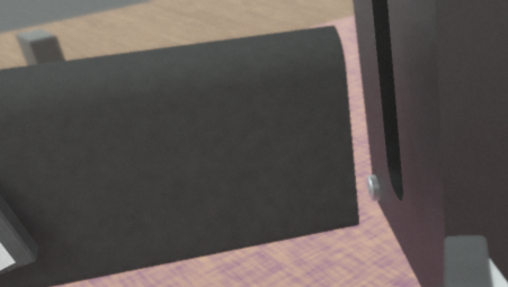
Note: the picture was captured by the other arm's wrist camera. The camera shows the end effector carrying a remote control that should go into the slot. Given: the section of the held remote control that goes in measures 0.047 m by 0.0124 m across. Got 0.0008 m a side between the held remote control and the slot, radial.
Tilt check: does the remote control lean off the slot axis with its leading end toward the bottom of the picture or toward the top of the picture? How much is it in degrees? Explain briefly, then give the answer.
Leading end at x=347, y=135
50 mm back along its center line: x=97, y=177
If it were straight, that would be at x=97, y=177
The difference has a component of 0.0 px toward the top of the picture
At about 5.22 px/mm, that's 0.0 / 5.22 = 0.0 mm
Its back end leans asin(0.0 / 50) = 0° that way
So: 0 deg

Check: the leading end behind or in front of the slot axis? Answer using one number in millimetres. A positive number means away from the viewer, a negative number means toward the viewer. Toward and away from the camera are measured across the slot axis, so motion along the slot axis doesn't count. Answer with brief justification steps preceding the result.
Leading end at x=347, y=135, slot at x=387, y=94
Gap along the axis ≈ 9.6 mm
Pushed straight in, it lands at x=390, y=127
Its miss has a component of 2.6 px away from the viewer
Scale that way ≈ 0.95 px/mm
Offset = 2.6 / 0.95 = 2.7 mm
So: +2.7

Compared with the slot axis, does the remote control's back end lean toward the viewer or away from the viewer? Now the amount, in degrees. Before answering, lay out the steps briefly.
Leading end at x=347, y=135
50 mm back along its center line: x=97, y=177
If it were straight, that would be at x=97, y=177
The difference has a component of 0.0 px away from the viewer
At about 1.2 px/mm, that's 0.0 / 1.2 = 0.0 mm
Its back end leans asin(0.0 / 50) = 0° that way
So: 0 deg

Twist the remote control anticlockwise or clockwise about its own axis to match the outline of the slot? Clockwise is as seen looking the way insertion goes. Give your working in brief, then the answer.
Across its leading end, its midline runs from x=337, y=30 to x=354, y=217
Matched to the slot, that would run from x=332, y=21 to x=359, y=228
So it's rolled about 12° clockwise
So: anticlockwise

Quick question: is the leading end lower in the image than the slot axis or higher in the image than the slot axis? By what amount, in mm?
7.0 mm lower

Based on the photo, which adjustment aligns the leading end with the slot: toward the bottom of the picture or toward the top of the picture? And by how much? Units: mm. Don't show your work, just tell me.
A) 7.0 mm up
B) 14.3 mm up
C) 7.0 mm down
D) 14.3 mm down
A
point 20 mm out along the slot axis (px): x=292, y=109
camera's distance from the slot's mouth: 14.1 cm
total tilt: 0 deg
